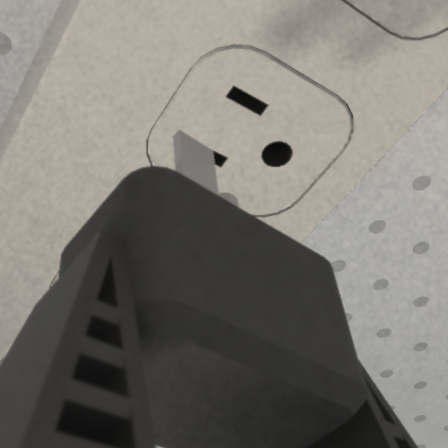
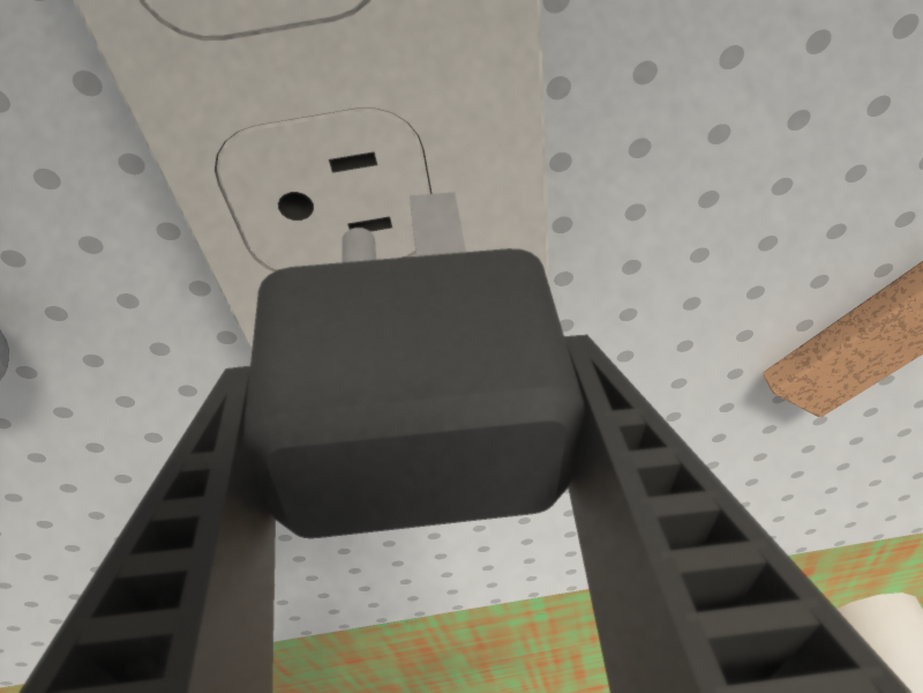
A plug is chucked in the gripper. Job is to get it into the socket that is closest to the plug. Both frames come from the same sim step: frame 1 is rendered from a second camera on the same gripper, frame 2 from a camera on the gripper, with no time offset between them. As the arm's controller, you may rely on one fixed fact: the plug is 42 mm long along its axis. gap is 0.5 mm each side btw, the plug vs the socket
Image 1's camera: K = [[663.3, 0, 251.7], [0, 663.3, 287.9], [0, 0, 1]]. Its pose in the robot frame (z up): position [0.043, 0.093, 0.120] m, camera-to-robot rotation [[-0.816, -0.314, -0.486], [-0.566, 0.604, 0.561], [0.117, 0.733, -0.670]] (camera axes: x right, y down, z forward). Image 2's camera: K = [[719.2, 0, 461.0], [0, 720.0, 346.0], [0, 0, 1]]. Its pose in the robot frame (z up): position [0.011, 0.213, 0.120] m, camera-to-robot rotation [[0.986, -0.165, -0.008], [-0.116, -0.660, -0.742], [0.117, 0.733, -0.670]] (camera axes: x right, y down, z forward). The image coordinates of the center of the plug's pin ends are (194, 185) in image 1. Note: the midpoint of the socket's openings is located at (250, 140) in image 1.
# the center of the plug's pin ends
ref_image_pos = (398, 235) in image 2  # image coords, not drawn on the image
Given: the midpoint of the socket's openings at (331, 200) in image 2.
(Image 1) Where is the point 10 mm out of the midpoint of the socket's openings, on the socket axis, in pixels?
(257, 175)
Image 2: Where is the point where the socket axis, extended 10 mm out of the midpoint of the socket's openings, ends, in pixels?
(331, 239)
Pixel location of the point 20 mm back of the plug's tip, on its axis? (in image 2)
(408, 334)
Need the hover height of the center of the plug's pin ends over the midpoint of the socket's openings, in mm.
15.9
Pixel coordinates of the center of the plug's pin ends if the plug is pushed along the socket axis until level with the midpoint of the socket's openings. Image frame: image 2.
(393, 173)
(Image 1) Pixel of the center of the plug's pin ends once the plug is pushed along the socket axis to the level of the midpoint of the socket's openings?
(189, 127)
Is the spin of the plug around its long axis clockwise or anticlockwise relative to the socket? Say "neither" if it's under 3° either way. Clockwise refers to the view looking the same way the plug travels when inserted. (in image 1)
clockwise
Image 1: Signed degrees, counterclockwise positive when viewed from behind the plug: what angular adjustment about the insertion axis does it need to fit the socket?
+6
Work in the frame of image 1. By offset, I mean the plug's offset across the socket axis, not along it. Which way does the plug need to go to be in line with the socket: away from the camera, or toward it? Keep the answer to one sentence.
It needs to go away from the camera.
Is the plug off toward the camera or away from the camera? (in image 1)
toward the camera
